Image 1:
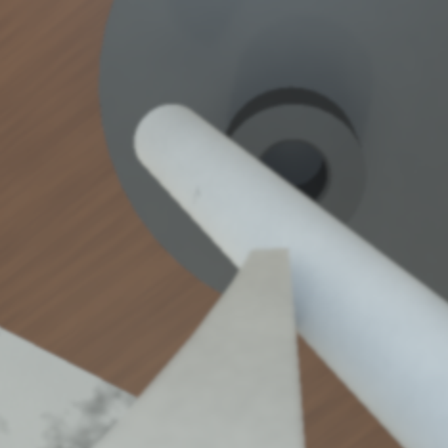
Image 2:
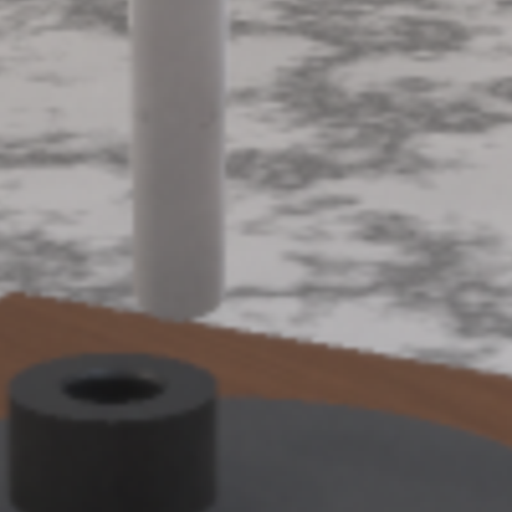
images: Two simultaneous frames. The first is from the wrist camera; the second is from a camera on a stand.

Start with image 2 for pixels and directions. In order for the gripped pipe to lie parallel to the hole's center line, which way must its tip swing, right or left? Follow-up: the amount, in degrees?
Left, 1 degree

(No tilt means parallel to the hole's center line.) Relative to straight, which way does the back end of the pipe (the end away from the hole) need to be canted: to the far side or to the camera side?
Far side

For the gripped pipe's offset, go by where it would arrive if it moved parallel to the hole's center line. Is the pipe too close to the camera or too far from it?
Too far

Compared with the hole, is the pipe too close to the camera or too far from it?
Too far
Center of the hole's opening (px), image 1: (292, 176)
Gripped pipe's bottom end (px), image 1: (169, 139)
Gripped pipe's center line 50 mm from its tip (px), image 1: (325, 280)
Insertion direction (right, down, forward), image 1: [-0.02, -0.17, 0.98]
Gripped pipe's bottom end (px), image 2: (179, 291)
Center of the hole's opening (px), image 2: (113, 385)
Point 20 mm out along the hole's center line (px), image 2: (113, 202)
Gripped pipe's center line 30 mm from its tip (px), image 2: (178, 72)
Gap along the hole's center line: 4.8 mm
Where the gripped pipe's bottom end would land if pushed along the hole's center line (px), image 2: (179, 333)
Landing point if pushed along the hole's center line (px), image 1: (172, 130)

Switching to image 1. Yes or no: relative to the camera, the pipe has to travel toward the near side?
No

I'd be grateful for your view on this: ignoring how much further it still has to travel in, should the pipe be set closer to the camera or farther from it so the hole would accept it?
farther
